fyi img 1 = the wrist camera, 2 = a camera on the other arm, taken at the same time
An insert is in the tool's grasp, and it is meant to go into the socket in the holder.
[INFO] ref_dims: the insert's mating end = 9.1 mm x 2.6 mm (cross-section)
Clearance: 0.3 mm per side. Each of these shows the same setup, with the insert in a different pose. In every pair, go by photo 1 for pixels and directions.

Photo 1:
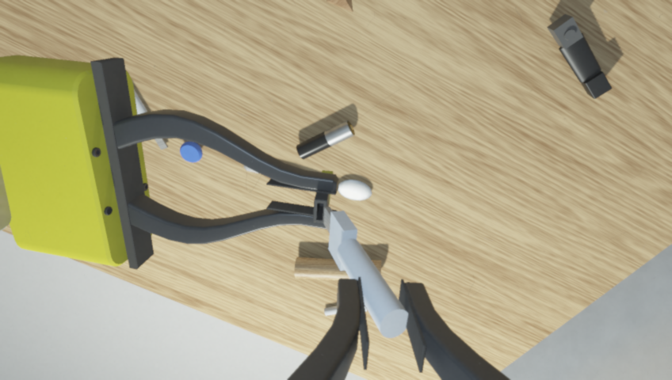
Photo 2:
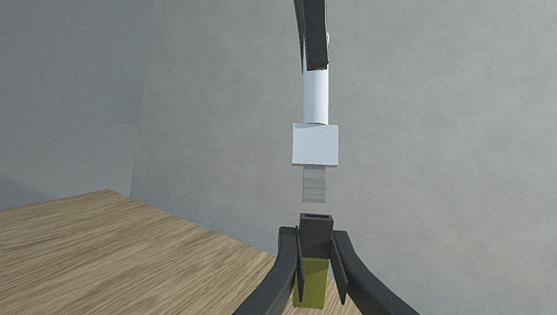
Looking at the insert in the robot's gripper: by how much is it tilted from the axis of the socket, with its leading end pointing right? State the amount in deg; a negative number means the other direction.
-21

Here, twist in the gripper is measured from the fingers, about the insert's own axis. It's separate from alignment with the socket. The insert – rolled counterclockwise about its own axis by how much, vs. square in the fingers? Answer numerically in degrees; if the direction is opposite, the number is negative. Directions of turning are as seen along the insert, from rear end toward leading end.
0

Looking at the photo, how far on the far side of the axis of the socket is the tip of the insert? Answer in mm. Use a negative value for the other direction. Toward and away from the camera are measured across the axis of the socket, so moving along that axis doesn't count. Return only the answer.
-1.7

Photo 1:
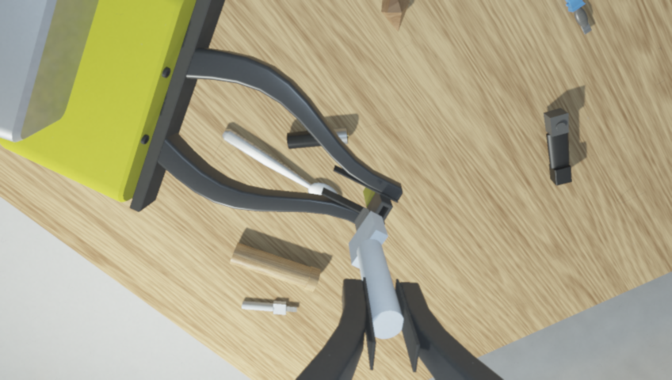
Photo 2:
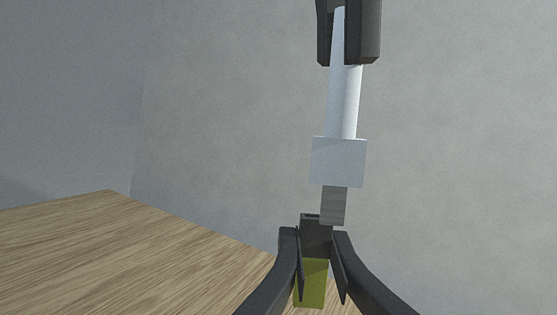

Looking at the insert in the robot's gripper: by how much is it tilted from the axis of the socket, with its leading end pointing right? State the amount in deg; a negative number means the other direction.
-1

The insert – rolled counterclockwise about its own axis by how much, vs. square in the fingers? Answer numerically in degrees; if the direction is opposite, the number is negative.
-27

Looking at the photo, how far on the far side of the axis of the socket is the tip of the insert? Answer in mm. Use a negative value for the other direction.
-2.5

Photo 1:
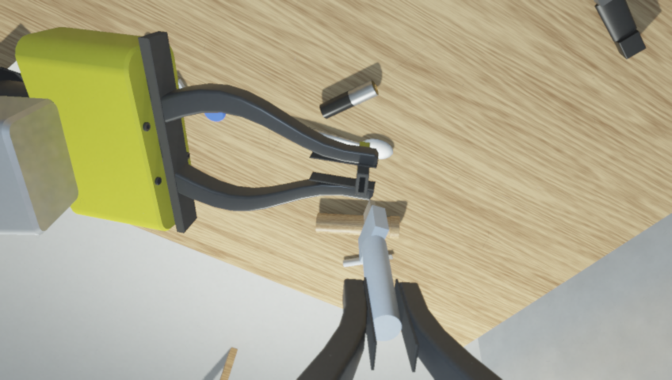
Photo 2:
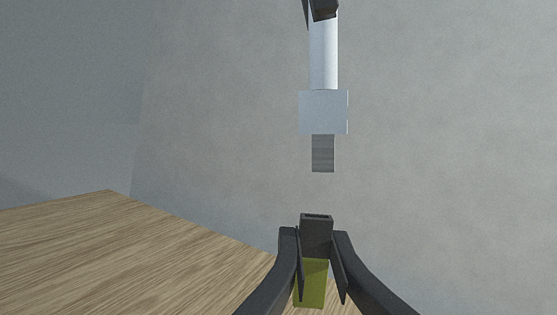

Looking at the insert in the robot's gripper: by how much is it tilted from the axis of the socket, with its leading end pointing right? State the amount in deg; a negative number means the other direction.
-4

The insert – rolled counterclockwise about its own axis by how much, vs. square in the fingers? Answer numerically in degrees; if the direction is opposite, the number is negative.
-14

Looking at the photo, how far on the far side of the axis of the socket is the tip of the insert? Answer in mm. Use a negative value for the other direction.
1.7
